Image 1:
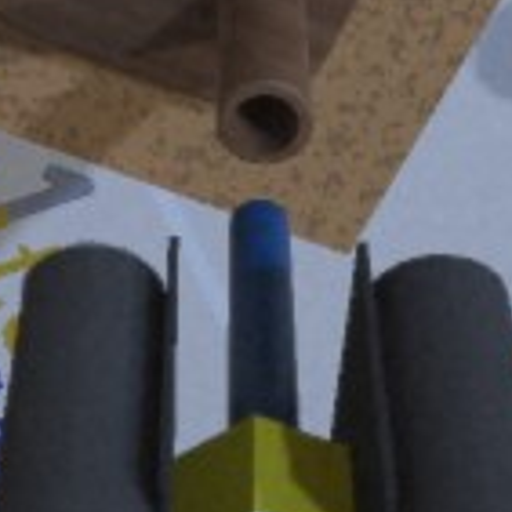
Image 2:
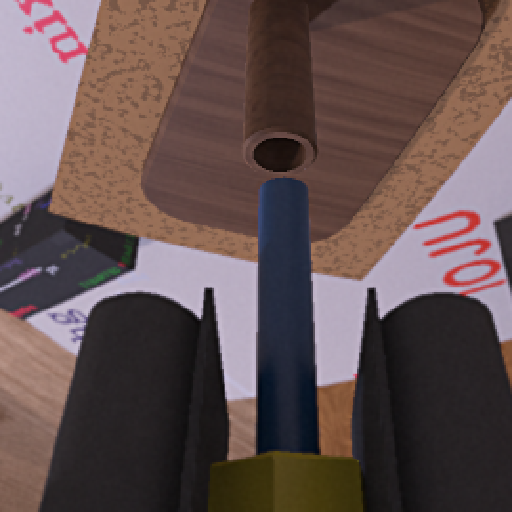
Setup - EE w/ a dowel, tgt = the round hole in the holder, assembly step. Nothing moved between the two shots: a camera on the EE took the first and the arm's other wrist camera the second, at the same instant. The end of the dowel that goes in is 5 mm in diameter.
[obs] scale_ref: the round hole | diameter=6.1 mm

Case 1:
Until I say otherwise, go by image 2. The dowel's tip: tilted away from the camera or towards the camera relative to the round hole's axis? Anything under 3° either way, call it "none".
none
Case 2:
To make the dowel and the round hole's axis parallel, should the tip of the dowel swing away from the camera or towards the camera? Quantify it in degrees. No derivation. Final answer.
0°
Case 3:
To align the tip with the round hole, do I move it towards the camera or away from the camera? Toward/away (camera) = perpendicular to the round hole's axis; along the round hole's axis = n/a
Away
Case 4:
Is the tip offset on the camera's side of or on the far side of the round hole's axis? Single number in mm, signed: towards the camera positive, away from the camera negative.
4.2
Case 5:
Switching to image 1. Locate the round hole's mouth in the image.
(264, 124)
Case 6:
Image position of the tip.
(259, 223)
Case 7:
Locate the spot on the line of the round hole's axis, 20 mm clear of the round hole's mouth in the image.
(268, 264)
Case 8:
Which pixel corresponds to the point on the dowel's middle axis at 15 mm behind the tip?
(261, 342)
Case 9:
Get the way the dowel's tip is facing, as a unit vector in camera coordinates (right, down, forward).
[0.04, -0.52, 0.85]
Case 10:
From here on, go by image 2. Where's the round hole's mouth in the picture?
(279, 155)
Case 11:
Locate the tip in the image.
(283, 192)
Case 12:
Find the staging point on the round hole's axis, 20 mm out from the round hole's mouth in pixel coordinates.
(281, 309)
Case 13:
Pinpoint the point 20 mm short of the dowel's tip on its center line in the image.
(286, 374)
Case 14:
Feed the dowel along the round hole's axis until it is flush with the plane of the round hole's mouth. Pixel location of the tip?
(282, 129)
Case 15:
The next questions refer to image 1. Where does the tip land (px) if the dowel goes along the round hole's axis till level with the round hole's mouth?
(258, 165)
